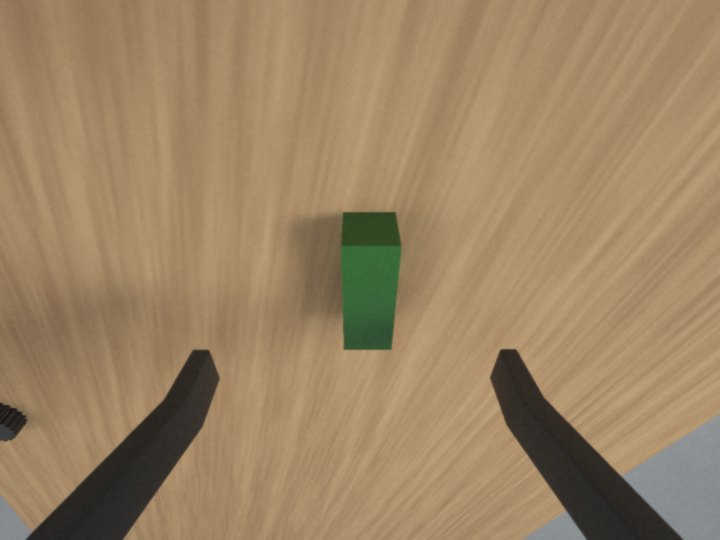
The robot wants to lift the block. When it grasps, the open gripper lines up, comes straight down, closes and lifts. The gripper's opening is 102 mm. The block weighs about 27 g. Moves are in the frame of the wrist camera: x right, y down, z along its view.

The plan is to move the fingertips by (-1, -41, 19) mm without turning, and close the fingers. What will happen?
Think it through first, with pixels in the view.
Open fingertips: (231, 253) and (475, 254)
Their height above the table: 8 mm
Way in: clear.
The fingers overlap it by 17 mm from their tips.
Width at the pads: 22 mm
Once gripped, the pads press on it head-on.
Weight: about 27 g
Center of mass: (368, 284), 13 mm horizontally from the middle of where it's gripped
The pads can hold that.
Answer: It's held firmly, and lifts cleanly.
